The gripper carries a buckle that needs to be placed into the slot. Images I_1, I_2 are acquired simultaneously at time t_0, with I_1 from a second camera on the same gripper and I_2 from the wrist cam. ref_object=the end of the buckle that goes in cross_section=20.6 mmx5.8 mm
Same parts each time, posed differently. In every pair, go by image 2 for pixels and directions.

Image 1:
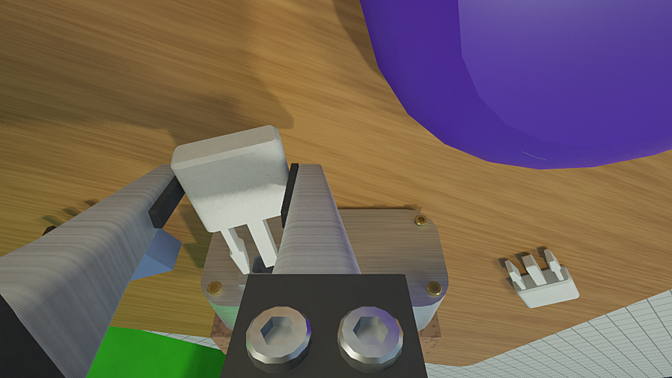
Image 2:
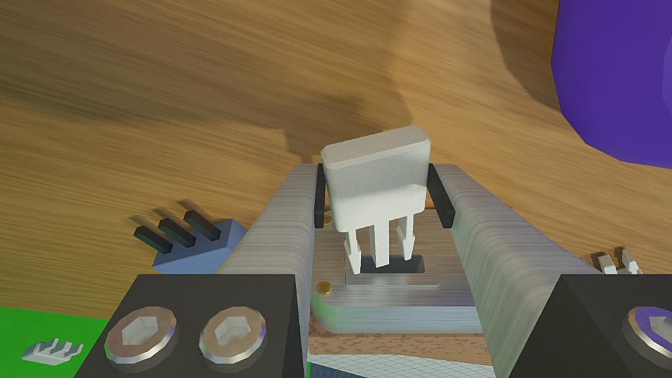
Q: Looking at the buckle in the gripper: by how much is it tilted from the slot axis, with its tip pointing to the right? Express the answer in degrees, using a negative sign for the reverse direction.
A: +8
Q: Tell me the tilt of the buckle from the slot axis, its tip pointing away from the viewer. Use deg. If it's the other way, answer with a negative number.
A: -4
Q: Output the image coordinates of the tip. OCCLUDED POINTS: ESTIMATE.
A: (379, 259)

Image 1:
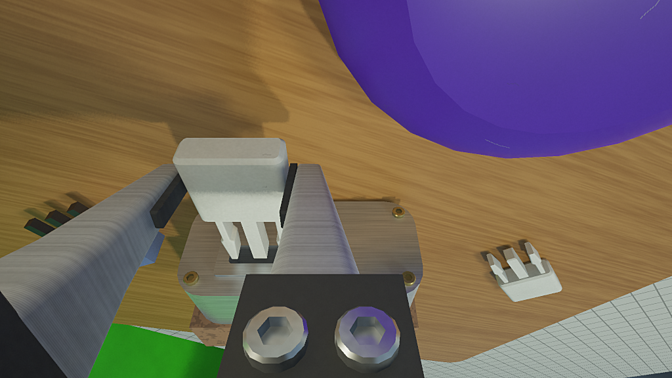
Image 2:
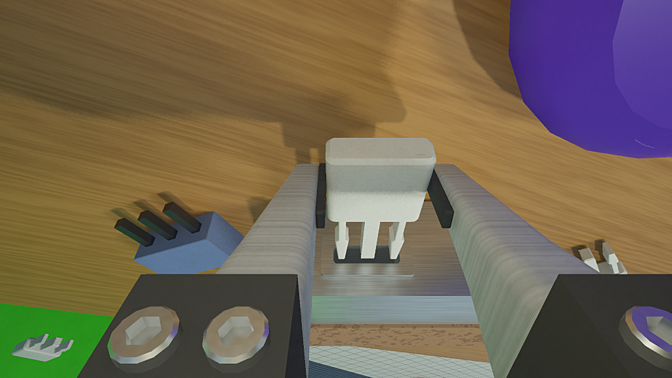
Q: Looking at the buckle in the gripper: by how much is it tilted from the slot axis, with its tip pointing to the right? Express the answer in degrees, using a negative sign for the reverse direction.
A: 0
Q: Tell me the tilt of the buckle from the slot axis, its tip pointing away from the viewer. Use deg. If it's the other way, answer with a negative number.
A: 0
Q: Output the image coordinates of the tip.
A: (366, 250)

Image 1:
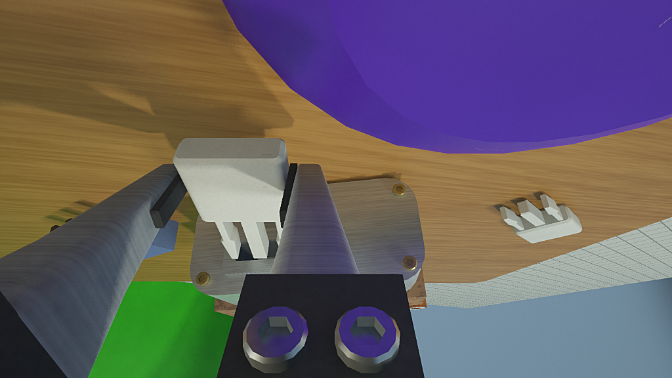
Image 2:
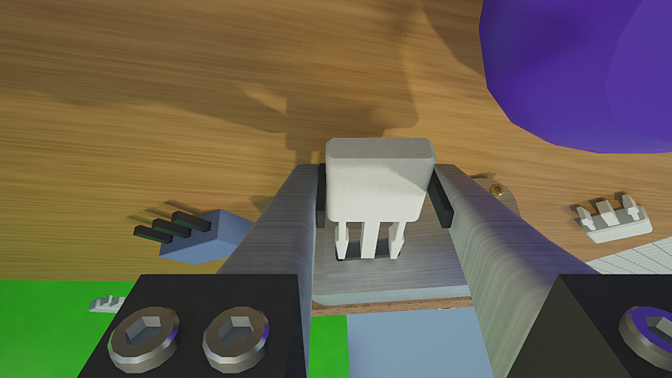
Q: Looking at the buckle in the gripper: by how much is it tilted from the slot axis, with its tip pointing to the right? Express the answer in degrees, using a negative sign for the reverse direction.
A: -9
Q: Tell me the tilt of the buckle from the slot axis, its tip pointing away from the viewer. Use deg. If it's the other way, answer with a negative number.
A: -14
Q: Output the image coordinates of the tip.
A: (366, 250)

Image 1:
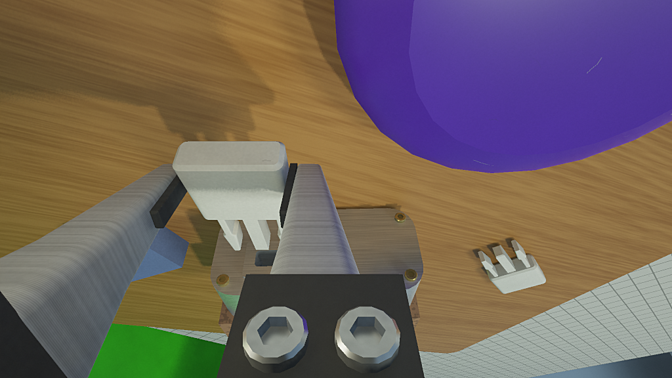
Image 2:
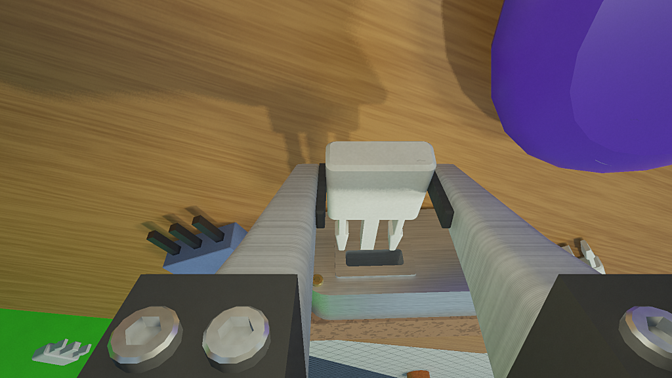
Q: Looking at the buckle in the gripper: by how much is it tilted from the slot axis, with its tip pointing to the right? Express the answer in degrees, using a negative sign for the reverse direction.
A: -1
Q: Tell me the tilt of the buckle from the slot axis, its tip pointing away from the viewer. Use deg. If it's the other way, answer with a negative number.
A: +6
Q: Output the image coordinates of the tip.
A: (366, 242)

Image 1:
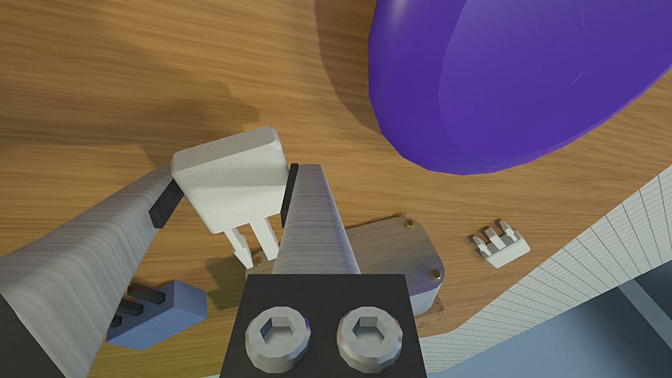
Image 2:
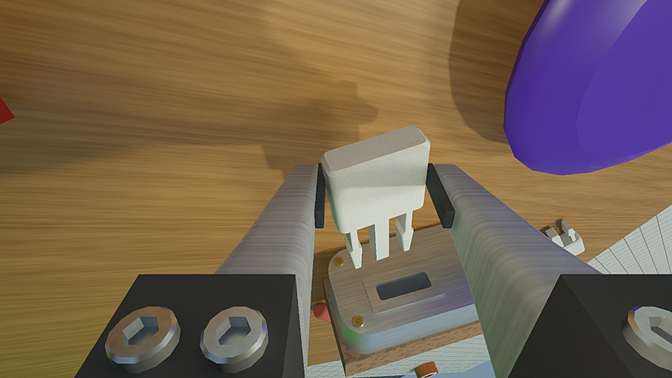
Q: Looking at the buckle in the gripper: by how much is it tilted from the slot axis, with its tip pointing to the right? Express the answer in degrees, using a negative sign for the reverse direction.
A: +5
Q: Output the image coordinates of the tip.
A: (379, 251)

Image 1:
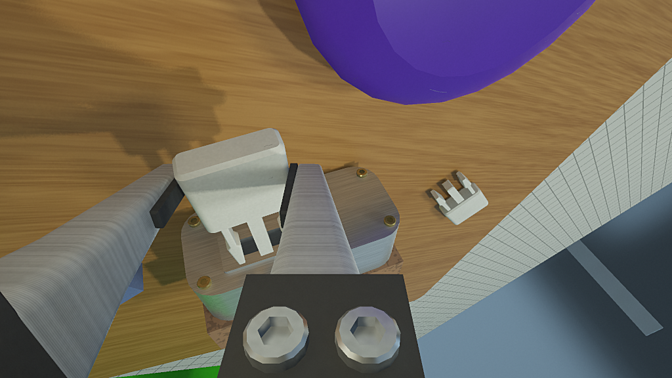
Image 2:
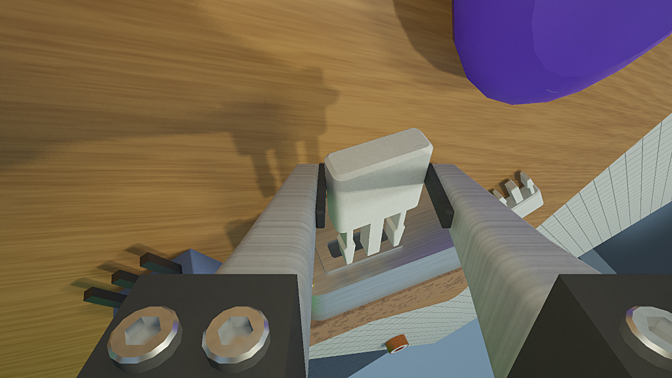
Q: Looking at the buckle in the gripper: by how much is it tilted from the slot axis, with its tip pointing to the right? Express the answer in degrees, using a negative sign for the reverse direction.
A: +2
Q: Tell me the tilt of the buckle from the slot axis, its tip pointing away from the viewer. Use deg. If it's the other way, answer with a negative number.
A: +1
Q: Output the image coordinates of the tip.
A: (369, 247)
